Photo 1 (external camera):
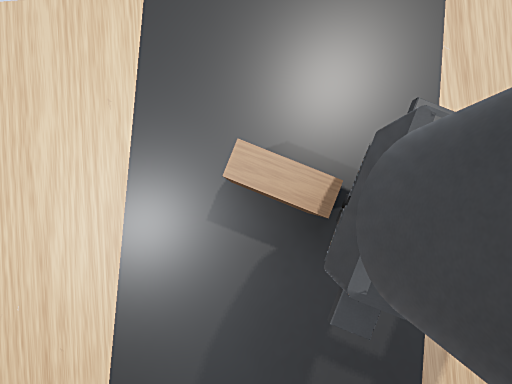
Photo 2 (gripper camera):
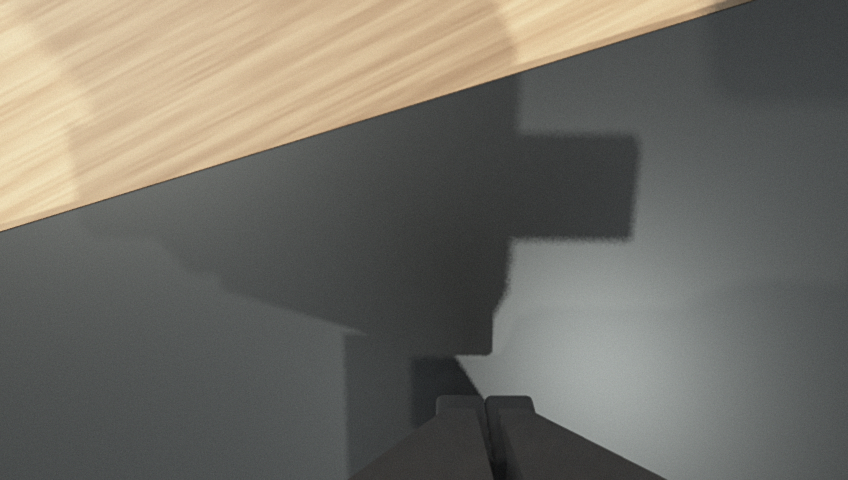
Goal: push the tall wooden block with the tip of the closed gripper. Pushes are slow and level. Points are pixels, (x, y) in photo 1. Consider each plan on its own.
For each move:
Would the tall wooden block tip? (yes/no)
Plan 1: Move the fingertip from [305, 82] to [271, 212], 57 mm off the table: yes
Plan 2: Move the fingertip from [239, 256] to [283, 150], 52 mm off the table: yes
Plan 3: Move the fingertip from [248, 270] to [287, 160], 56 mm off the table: yes
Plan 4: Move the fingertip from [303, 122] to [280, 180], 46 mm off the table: yes
